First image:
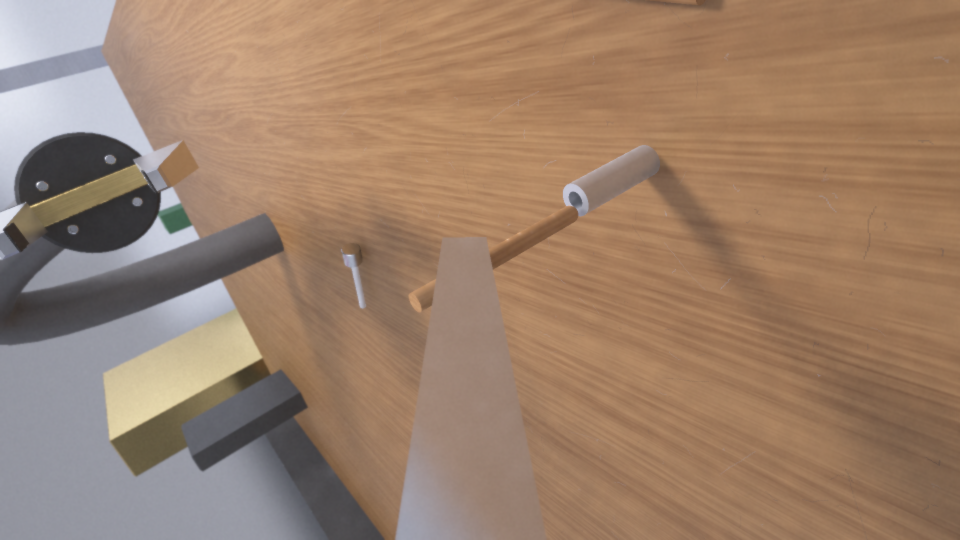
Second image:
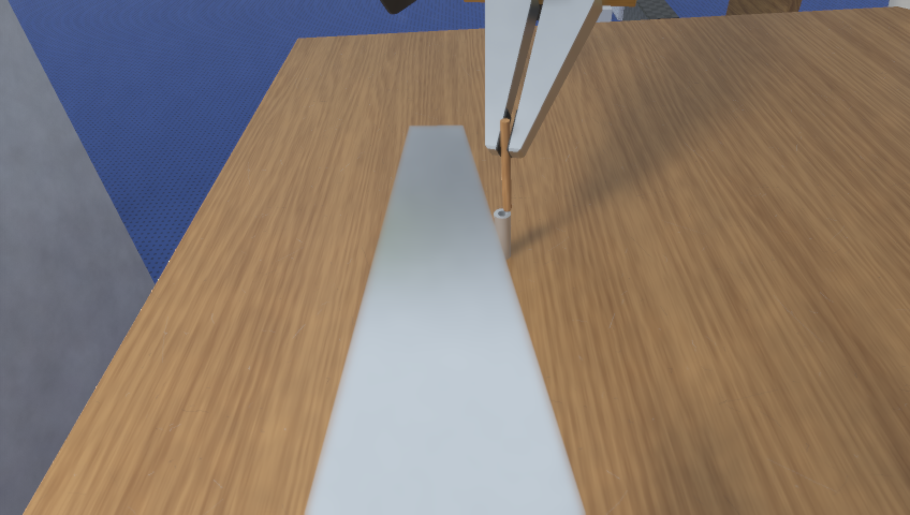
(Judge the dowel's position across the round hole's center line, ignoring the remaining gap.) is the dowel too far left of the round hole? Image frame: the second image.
no
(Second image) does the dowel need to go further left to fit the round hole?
yes
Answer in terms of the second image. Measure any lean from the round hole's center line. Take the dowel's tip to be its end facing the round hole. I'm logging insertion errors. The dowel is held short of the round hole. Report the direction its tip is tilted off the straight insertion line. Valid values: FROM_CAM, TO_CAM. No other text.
TO_CAM
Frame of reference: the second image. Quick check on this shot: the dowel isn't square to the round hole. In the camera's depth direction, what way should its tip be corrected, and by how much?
Away from the camera, 2.5°
